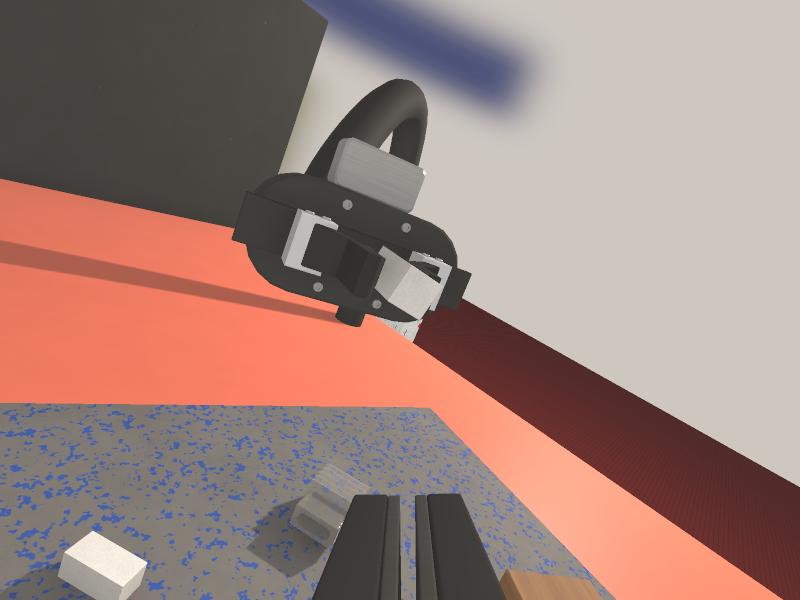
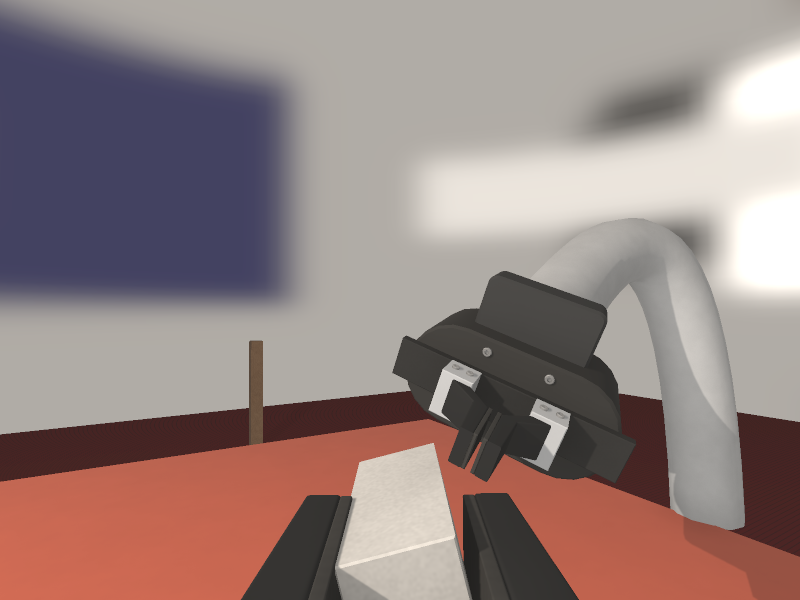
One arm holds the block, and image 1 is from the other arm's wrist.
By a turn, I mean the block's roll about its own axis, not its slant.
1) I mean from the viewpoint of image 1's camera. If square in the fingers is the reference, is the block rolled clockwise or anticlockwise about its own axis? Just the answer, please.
Clockwise
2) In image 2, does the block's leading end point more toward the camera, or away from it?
Away
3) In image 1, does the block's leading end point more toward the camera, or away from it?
Toward
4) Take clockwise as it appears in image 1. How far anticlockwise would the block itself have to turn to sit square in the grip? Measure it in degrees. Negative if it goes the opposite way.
+14
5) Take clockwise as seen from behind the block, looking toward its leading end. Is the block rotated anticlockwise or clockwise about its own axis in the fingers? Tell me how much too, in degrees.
Anticlockwise, 14°
